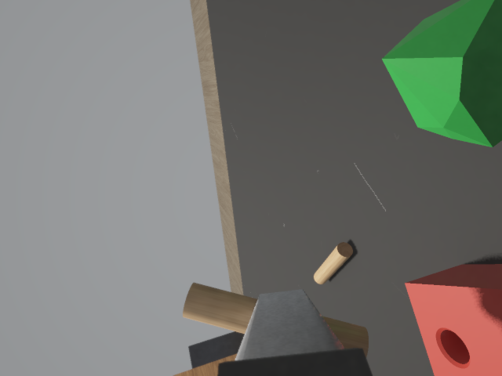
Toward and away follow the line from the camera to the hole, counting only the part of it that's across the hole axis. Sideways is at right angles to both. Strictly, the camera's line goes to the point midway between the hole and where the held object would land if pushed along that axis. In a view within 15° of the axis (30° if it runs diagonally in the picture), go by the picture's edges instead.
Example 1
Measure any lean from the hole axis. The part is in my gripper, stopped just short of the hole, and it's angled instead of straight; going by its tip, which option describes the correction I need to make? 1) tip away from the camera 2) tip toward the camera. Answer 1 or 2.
1

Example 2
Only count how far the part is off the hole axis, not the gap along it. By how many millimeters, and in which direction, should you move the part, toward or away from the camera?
8.4 mm away from the camera

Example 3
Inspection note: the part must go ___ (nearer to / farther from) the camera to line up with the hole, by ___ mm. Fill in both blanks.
Farther from, 8.4 mm

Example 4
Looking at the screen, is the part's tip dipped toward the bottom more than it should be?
Yes

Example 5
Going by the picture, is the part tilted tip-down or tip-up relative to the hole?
tip-down

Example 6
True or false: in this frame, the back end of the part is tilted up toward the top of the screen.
True

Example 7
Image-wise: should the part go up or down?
Down

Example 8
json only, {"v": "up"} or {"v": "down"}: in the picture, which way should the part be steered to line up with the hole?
{"v": "down"}

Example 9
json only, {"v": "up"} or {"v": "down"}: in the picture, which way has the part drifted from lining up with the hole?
{"v": "up"}
